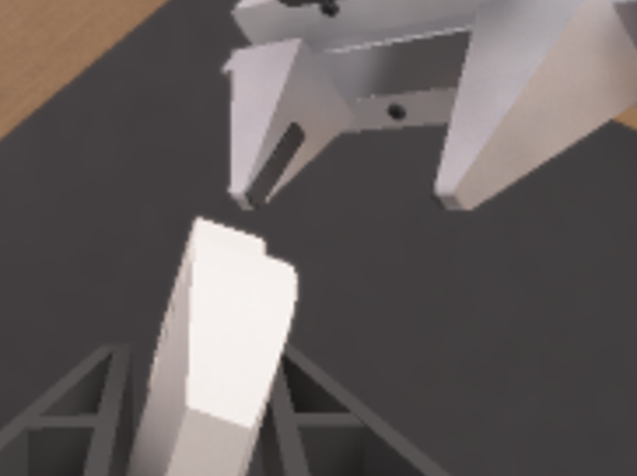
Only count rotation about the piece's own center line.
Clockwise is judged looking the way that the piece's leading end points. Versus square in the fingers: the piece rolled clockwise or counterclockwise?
Clockwise
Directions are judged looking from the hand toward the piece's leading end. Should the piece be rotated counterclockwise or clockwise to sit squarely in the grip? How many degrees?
Counterclockwise, 18°
